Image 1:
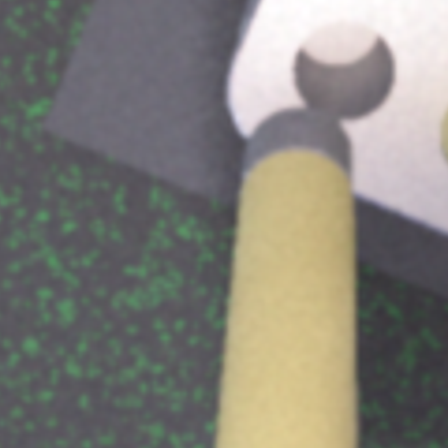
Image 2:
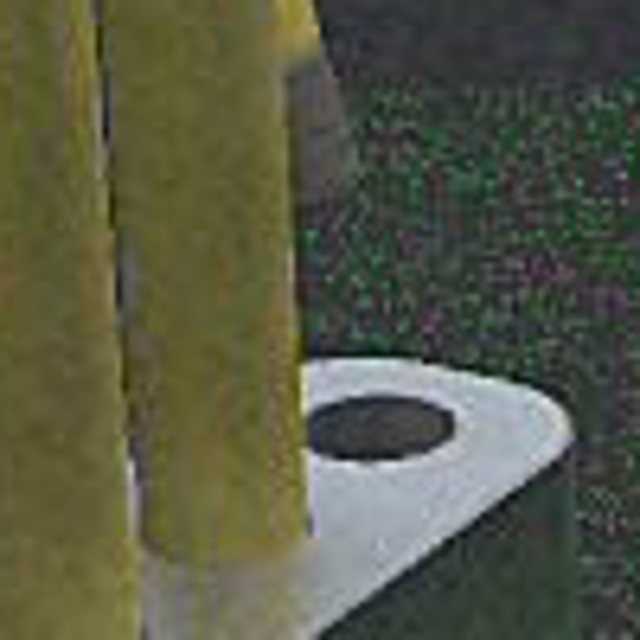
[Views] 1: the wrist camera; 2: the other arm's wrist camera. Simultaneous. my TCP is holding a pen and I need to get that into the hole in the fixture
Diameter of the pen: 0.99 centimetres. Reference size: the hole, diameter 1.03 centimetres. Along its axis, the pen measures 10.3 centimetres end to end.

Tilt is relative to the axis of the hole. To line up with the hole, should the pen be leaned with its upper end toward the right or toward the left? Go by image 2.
Its upper end should be leaned toward the right.
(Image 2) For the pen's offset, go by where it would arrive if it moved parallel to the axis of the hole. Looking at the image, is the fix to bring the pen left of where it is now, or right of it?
The fix is to bring it right.
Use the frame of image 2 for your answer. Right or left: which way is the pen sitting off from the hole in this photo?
left
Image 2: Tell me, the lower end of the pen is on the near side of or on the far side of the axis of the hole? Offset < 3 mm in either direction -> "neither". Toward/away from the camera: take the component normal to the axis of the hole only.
Far side
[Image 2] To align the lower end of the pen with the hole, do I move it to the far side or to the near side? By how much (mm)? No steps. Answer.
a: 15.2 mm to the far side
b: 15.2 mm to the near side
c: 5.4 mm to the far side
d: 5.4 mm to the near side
d
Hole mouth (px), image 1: (344, 70)
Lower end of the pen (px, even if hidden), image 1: (299, 150)
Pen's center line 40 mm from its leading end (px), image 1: (288, 386)
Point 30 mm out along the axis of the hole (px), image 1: (352, 124)
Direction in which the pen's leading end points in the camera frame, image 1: [-0.07, -0.56, 0.83]
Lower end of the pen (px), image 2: (292, 206)
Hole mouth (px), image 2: (375, 427)
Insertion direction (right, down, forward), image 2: [0.05, 0.95, 0.32]
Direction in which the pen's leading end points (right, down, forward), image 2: [0.29, 0.92, 0.24]
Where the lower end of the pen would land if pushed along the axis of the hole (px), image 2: (303, 396)
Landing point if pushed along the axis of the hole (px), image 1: (299, 125)
